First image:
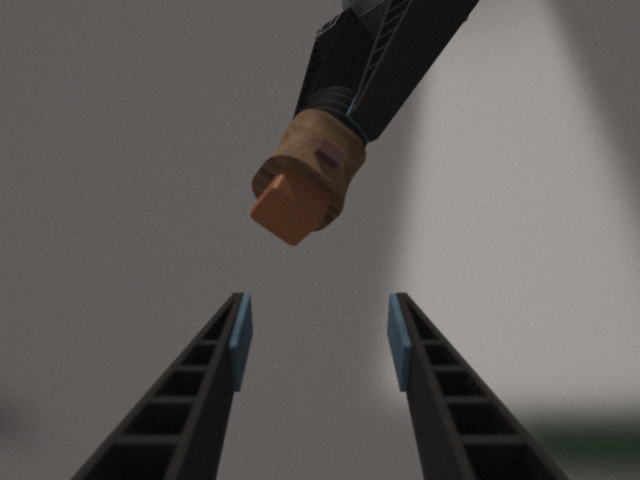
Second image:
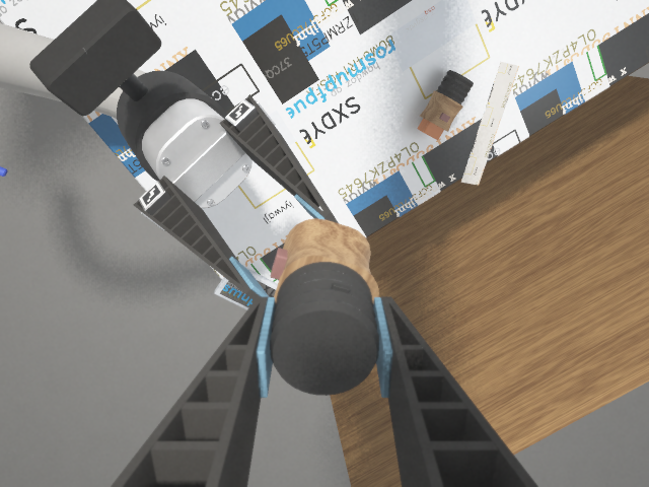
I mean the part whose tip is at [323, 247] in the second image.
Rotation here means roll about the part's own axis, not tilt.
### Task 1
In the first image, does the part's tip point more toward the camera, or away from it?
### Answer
toward

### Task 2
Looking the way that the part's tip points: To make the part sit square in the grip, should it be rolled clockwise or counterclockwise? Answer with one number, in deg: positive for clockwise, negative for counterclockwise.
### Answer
-17

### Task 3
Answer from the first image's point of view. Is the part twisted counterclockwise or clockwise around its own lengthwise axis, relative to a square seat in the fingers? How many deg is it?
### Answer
counterclockwise, 17°

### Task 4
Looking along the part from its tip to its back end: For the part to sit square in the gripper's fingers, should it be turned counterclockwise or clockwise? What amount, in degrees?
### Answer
clockwise, 17°

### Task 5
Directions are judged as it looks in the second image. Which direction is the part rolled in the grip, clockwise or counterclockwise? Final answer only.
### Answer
clockwise
